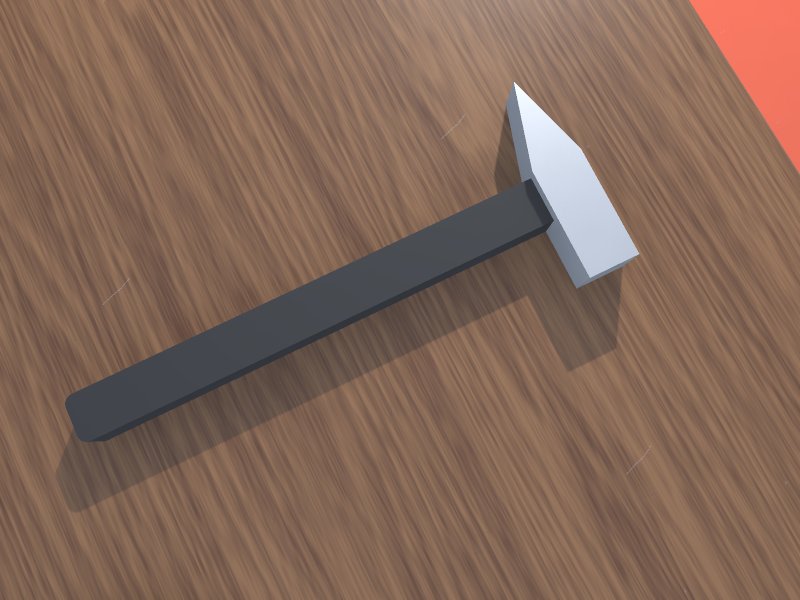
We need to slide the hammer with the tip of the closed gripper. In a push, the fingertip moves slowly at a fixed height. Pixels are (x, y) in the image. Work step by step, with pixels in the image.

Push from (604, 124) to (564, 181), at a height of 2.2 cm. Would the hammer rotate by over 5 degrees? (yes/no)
Center of mass: (533, 213)
Looking along the push, its line passes 0.4 cm left of the center of mass.
That leaves almost no lever to turn it.
Answer: no
